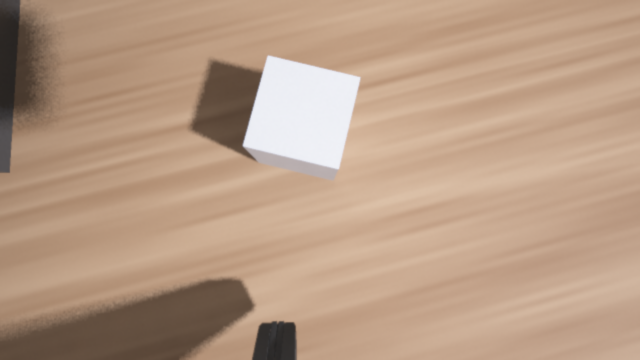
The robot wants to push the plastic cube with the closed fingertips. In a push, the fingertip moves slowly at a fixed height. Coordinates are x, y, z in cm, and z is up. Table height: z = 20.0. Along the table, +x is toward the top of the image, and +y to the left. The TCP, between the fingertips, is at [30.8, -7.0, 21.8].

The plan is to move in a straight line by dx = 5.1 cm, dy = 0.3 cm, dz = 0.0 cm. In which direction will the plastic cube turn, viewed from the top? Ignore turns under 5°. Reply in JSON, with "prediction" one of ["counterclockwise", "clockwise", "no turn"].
{"prediction": "clockwise"}

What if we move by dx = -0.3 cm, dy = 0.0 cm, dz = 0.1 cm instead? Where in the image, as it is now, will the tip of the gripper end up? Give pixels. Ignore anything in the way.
[278, 342]

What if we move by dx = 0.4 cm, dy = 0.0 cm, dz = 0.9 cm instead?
[275, 327]
